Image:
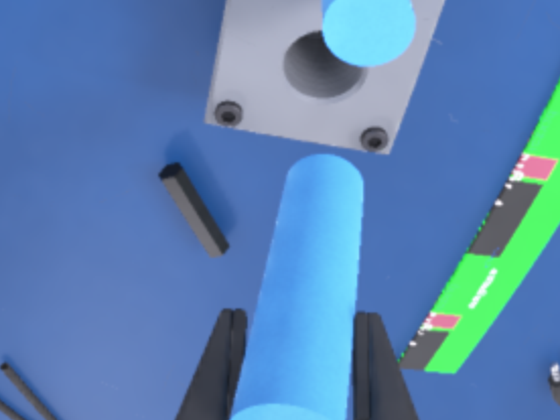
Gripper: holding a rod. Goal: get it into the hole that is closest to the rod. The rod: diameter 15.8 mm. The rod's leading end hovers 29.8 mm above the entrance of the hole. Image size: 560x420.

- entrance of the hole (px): [323, 67]
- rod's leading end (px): [324, 186]
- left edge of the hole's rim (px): [282, 69]
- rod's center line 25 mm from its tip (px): [312, 268]
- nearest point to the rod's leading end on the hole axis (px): [327, 151]
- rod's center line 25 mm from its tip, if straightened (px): [327, 280]
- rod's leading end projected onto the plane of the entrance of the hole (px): [321, 100]

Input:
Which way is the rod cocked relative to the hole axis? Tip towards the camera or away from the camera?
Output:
away

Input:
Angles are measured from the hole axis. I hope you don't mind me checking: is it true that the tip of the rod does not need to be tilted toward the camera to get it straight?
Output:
No

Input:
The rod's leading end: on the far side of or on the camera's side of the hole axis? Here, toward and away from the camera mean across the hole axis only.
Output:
far side

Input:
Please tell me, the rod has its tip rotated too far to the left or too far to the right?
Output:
Too far to the right.

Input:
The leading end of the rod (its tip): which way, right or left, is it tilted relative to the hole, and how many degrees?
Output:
Right, 6°
